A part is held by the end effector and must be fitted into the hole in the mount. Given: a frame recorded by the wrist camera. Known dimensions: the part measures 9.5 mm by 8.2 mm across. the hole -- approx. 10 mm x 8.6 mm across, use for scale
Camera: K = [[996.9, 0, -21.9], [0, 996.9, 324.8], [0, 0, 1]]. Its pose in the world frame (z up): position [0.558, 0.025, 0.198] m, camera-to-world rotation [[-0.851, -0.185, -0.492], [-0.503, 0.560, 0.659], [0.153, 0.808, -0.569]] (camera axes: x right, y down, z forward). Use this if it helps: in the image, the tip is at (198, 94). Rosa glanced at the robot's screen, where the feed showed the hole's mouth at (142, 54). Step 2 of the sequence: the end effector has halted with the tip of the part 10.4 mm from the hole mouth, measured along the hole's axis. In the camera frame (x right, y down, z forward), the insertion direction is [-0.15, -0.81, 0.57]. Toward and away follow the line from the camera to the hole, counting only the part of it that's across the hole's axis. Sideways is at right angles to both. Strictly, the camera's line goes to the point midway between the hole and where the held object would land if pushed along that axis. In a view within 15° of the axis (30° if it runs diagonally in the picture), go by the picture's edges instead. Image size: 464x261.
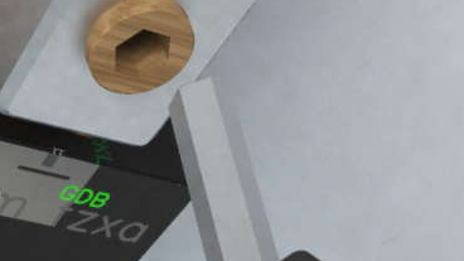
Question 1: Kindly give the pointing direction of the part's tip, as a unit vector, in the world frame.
[0.06, -0.16, -0.98]
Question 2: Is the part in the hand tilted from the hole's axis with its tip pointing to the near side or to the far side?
Near side
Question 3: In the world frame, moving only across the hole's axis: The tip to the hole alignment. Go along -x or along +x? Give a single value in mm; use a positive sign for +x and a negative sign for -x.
5.1
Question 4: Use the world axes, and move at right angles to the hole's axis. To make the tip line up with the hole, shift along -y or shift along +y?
+y
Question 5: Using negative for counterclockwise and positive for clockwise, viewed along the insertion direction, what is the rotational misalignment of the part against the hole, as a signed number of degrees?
+14°
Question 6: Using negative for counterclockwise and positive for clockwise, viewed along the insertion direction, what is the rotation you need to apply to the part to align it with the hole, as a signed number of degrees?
-14°
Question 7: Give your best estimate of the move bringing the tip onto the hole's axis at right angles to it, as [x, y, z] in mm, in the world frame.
[5.1, 3.2, 0.0]
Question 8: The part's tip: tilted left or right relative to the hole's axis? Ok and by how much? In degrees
Right, 6°
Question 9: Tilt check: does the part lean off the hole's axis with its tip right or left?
Right
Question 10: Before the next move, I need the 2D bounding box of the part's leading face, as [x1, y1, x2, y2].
[172, 78, 223, 110]
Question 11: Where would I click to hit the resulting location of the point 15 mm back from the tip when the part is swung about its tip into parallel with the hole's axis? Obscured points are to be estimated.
(227, 165)
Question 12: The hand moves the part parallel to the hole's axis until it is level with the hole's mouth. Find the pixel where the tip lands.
(179, 50)
